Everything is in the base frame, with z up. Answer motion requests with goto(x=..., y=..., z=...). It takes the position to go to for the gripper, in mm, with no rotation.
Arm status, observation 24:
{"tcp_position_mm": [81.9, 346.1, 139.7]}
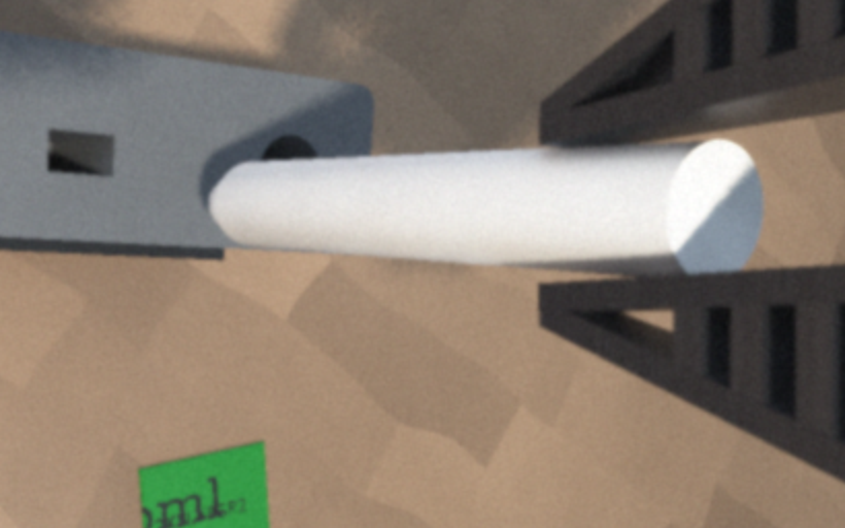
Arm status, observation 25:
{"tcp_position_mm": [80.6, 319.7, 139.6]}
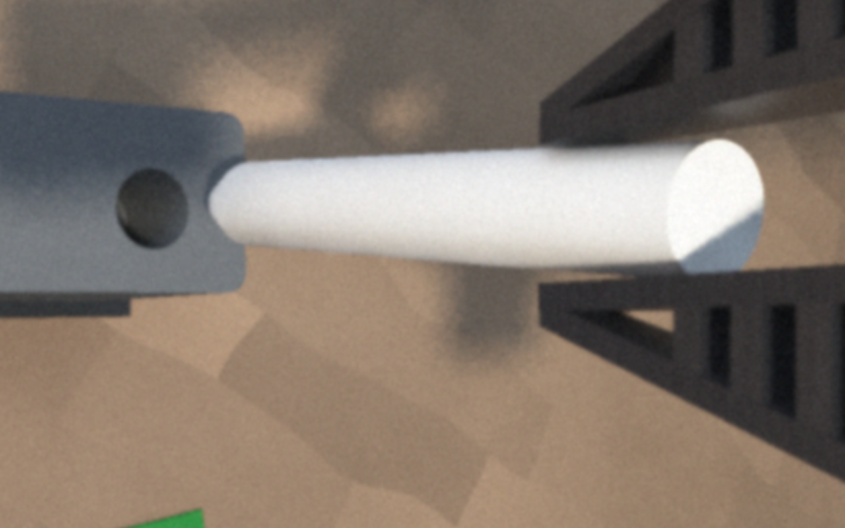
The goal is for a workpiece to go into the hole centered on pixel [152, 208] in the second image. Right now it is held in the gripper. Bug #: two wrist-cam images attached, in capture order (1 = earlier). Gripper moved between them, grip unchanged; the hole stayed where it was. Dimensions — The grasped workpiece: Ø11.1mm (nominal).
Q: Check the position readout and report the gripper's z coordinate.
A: 139.6 mm
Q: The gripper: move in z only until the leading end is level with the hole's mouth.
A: goto(x=80.6, y=319.7, z=129.5)
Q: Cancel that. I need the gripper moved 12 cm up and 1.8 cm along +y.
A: goto(x=80.6, y=337.7, z=259.6)
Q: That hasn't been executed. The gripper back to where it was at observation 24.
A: goto(x=81.9, y=346.1, z=139.7)
